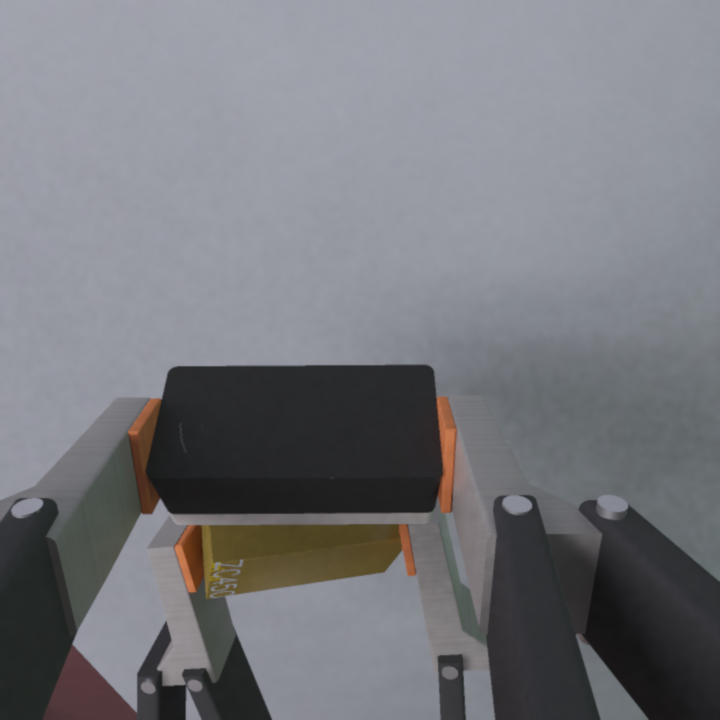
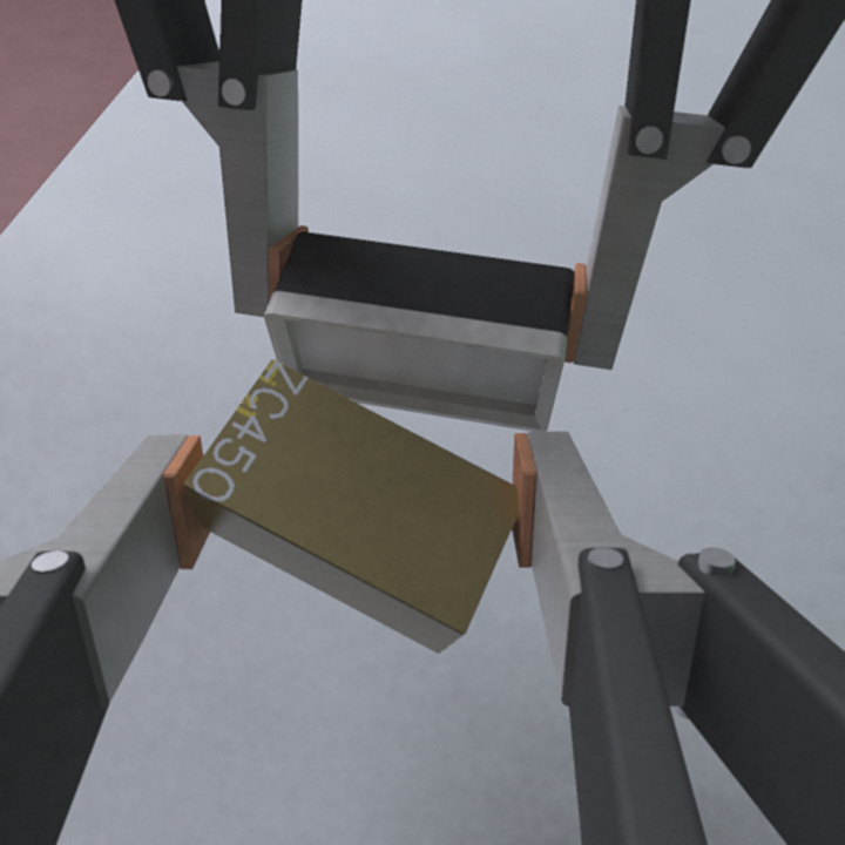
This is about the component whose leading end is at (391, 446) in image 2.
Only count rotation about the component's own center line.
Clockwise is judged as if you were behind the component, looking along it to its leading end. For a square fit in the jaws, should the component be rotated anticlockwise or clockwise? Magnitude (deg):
anticlockwise, 12°
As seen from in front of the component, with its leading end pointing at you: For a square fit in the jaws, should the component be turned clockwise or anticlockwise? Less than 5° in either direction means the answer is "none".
clockwise
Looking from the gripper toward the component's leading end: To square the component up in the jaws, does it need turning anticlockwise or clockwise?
anticlockwise
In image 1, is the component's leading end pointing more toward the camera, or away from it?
toward
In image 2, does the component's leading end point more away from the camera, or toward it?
away
